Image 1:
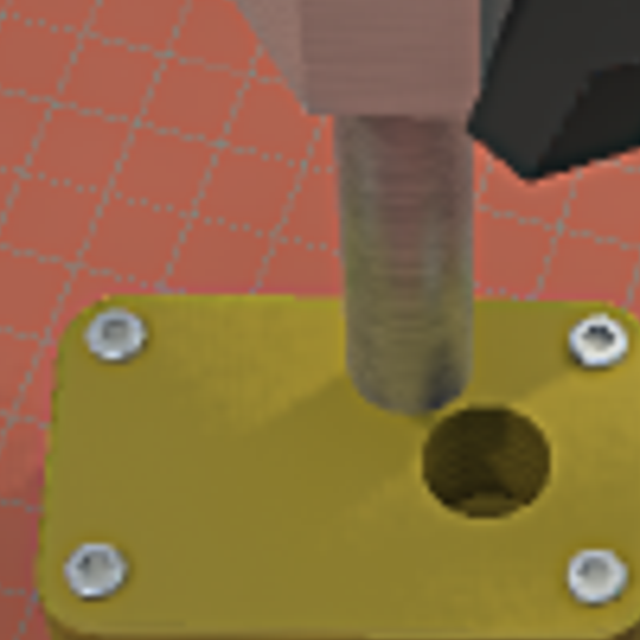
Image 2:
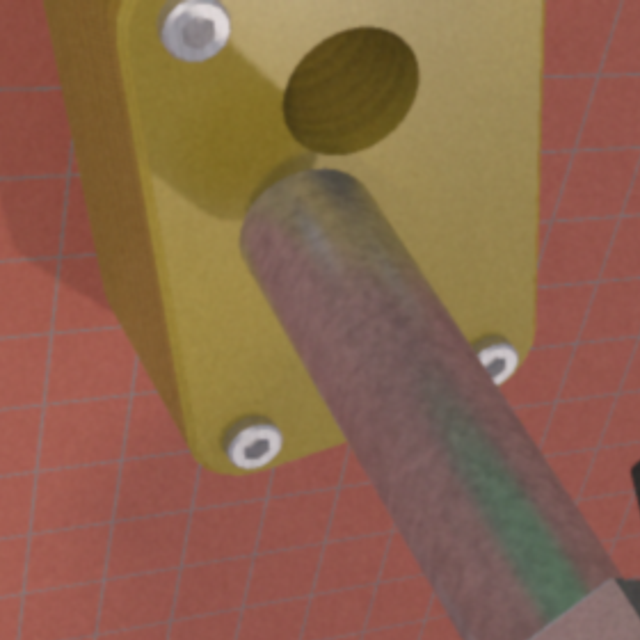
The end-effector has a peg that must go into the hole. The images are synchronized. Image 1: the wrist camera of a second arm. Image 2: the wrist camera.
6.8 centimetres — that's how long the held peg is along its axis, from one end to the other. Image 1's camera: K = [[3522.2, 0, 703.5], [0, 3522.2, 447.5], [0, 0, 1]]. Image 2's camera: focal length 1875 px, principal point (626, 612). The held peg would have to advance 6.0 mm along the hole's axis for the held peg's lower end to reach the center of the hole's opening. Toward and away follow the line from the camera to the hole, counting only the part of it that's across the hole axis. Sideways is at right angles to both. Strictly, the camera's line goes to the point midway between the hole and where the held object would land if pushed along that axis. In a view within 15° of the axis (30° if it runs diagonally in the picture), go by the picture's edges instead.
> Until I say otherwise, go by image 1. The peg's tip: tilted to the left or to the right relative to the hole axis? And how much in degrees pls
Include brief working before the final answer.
Tip at (410, 360)
30 mm back along its center line: (404, 162)
If it were straight, that would be at (397, 171)
The difference has a component of 6.8 px to the right
At about 12.3 px/mm, that's 6.8 / 12.3 = 0.6 mm
Its rear end leans asin(0.6 / 30) = 1° that way, so its tip points to the left
Final answer: 1 deg left
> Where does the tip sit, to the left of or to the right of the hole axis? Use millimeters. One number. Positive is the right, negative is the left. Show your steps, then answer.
Tip at (410, 360), hole at (486, 461)
Gap along the axis ≈ 6.0 mm
Pushed straight in, it lands at (413, 394)
Its miss has a component of 69.4 px to the left
Scale that way ≈ 11.14 px/mm
Offset = 69.4 / 11.14 = 6.2 mm
Final answer: -6.2
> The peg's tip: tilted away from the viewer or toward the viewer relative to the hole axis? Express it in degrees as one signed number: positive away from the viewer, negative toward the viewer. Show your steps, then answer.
Tip at (410, 360)
30 mm back along its center line: (404, 162)
If it were straight, that would be at (397, 171)
The difference has a component of 9.1 px away from the viewer
At about 10.19 px/mm, that's 9.1 / 10.19 = 0.9 mm
Its rear end leans asin(0.9 / 30) = 2° that way, so its tip points toward the viewer
Final answer: -2
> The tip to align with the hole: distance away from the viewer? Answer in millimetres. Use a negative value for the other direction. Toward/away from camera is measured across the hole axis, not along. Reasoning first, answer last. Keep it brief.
Image 1: tip at (410, 360), hole at (486, 461)
Image 2: tip at (308, 229), hole at (352, 92)
Let g be the gap along the axis, d the offset away from image 1's camera, and s the offset to the right in image 1
s ≈ -6.2 mm
In image 1 it looks 9.2 mm out along the axis: 0.49 g + 0.87 d + 0.02 s = 9.2
In image 2 it looks 6.2 mm out along the axis: 0.66 g - 0.28 d - 0.69 s = 6.2
Solving: g = 6.0 mm, d = 7.3 mm
Final answer: -7.3
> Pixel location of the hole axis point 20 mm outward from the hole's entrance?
(482, 346)
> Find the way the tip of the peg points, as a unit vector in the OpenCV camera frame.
[-0.05, 0.52, 0.85]
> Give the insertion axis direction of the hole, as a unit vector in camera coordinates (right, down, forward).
[-0.04, 0.49, 0.87]
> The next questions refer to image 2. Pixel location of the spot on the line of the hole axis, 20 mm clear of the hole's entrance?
(464, 246)
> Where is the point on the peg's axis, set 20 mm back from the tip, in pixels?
(409, 392)
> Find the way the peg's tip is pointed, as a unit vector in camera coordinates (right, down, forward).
[-0.46, -0.71, 0.54]
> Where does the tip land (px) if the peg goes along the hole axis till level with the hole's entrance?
(278, 184)
